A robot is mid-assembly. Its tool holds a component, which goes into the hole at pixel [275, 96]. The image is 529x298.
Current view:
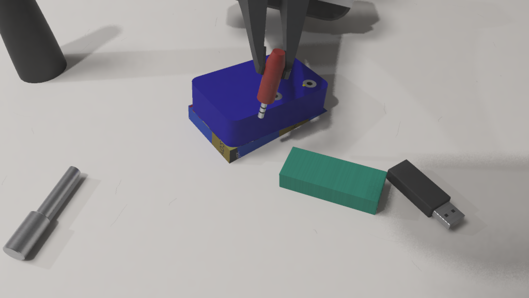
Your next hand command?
Tilt the component's back end 8° to the left, pivoting on its tip. Shift the component 7.7 mm to the right and 23.8 mm further from the camera. Then slide it straight in.
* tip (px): (260, 117)
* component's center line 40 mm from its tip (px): (276, 60)
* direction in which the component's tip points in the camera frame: [-0.22, 0.72, 0.66]
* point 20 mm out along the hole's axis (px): (278, 69)

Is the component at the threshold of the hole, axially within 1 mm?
yes
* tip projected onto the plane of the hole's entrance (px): (260, 117)
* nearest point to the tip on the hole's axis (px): (275, 95)
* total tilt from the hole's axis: 8°
